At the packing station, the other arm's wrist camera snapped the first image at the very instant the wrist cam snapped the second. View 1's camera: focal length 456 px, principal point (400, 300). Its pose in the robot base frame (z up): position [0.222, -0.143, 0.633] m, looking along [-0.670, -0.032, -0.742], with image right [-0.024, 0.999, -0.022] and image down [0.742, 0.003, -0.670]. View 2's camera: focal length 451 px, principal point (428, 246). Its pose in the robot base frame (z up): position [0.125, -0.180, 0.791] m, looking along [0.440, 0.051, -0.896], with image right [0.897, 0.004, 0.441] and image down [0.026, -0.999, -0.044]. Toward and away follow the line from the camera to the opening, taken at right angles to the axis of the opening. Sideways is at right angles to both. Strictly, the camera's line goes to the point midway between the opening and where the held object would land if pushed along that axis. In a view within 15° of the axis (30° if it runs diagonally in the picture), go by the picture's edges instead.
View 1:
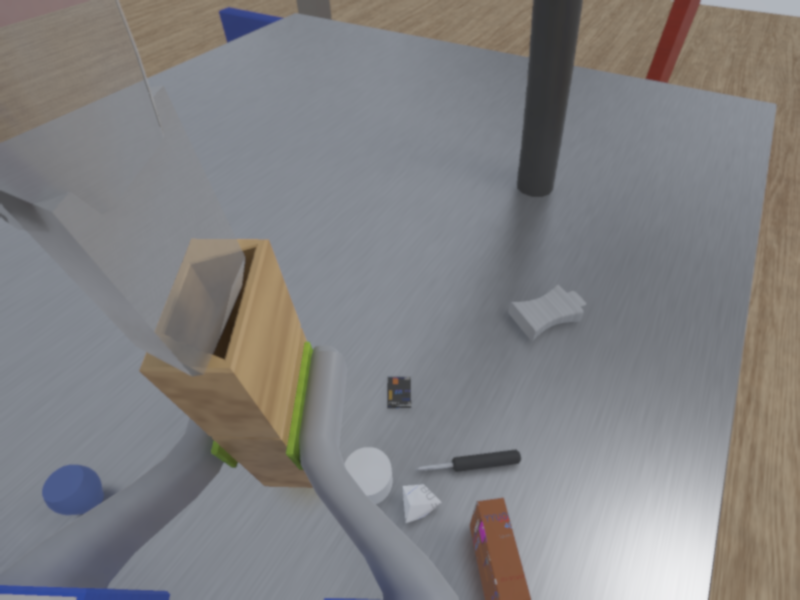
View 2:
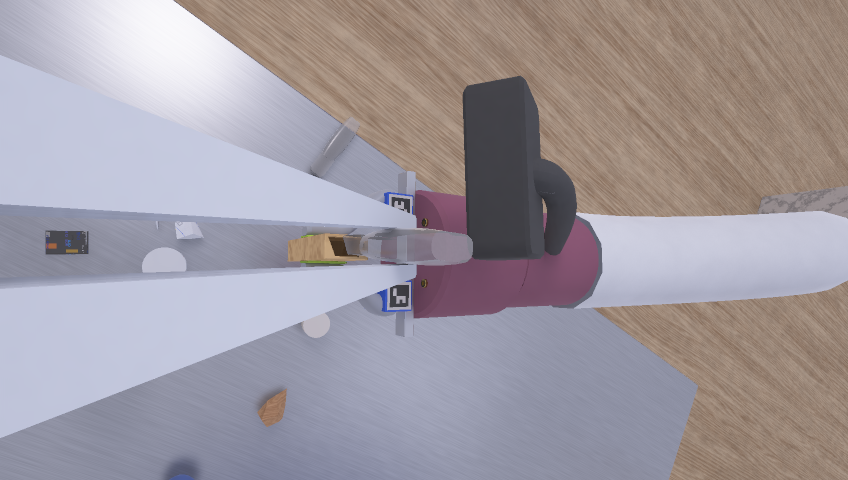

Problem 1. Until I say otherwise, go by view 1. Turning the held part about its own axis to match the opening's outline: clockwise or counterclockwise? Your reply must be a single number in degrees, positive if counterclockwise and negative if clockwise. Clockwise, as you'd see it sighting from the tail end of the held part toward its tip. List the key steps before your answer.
Across its tip, its midline runs from (179, 371) to (218, 286)
Matched to the opening, that would run from (183, 371) to (215, 286)
So it's rolled about 4° clockwise
Answer: 4

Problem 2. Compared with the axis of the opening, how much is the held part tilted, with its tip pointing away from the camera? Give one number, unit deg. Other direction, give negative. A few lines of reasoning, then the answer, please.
If it were straight, the held part would be seen about 40° from end-on
It's seen about 44° from end-on
Its tail end leans 44 - 40 = 4° farther from the camera, so its tip points closer to the camera
Answer: -4

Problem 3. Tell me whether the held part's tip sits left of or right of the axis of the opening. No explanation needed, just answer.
left

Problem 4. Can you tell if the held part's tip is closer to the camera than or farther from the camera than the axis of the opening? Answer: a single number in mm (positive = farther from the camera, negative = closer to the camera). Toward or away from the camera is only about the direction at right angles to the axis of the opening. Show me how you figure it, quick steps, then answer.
View 1: tip at (200, 325), opening at (209, 297)
View 2: tip at (357, 246), opening at (347, 247)
Let g be the gap along the axis, d the offset away from view 1's camera, and s the offset to the right in view 1
s ≈ -2.8 mm
In view 1 it looks -2.6 mm out along the axis: 0.67 g + 0.74 d + 0.02 s = -2.6
In view 2 it looks 4.6 mm out along the axis: 0.39 g - 0.78 d - 0.49 s = 4.6
Solving: g = 0.5 mm, d = -3.9 mm
Answer: -3.9
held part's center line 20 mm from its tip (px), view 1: (110, 196)
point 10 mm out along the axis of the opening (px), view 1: (177, 245)
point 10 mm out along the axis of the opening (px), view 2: (356, 246)
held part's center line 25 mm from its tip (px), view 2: (378, 246)
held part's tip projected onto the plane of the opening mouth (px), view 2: (356, 246)
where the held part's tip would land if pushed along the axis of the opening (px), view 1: (202, 327)

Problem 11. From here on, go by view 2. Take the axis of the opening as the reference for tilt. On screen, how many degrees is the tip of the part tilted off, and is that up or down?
2°, up

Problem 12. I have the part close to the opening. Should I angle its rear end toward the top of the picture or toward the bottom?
Top
